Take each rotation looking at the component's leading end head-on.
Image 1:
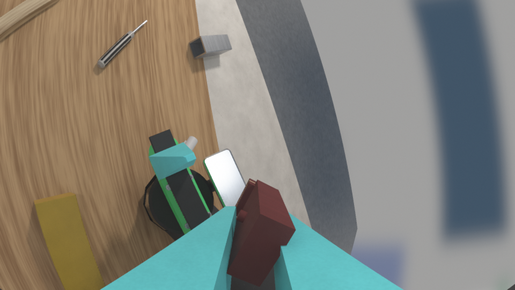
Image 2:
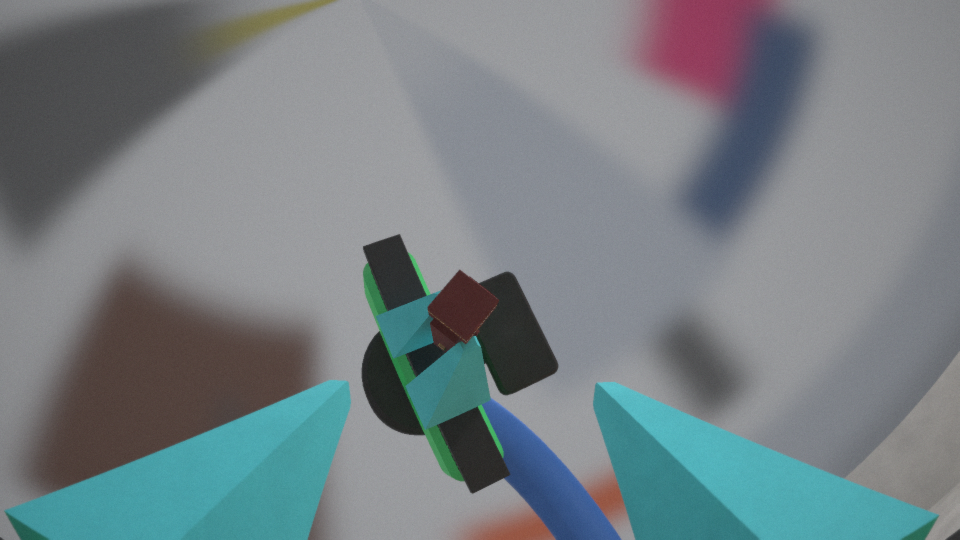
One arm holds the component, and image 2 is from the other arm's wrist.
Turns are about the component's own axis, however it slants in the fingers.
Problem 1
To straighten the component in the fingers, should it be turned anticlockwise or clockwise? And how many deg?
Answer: Clockwise, 27 degrees
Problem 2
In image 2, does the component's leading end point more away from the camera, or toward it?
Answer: Toward
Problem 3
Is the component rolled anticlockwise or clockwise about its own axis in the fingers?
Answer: Anticlockwise
